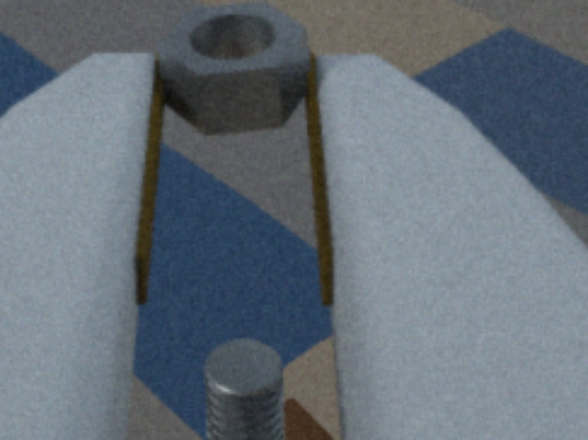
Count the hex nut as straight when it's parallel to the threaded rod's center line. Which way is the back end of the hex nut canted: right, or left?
It's canted left.
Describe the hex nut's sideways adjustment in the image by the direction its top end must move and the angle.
Right, 3°
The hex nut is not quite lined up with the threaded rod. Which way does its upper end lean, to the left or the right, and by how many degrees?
To the left, 3°
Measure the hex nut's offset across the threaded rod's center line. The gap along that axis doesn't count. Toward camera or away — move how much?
6 mm toward the camera.
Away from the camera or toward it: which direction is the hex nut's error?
Away from the camera.
